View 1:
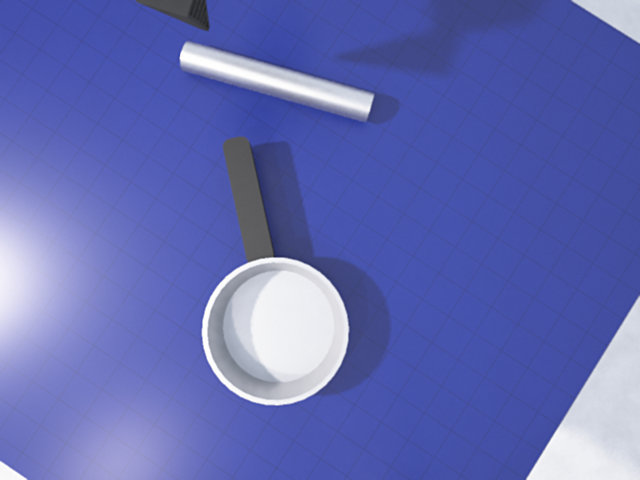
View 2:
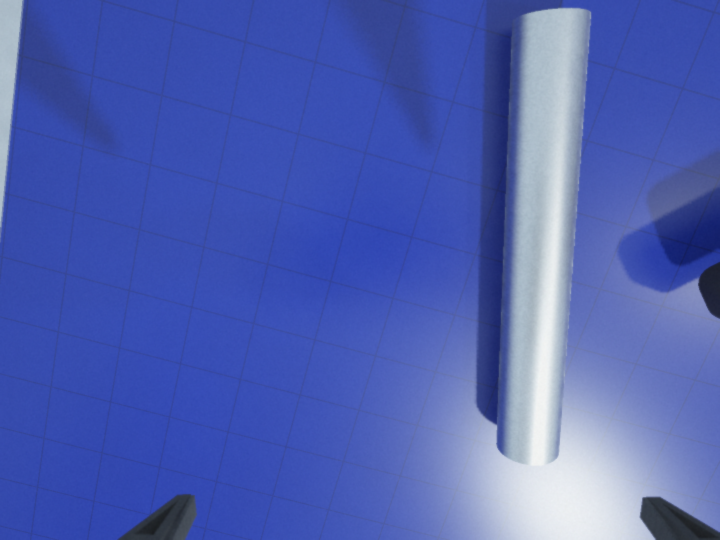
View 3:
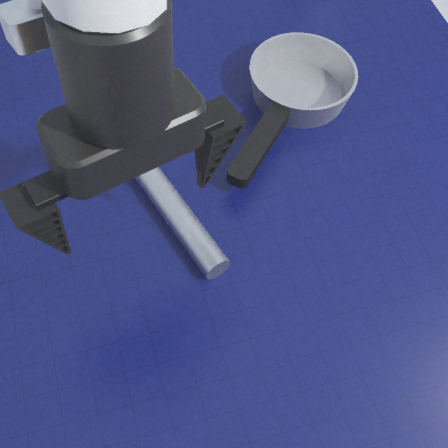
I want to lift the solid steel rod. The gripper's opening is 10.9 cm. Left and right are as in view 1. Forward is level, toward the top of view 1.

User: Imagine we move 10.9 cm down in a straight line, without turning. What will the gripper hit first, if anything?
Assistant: The solid steel rod
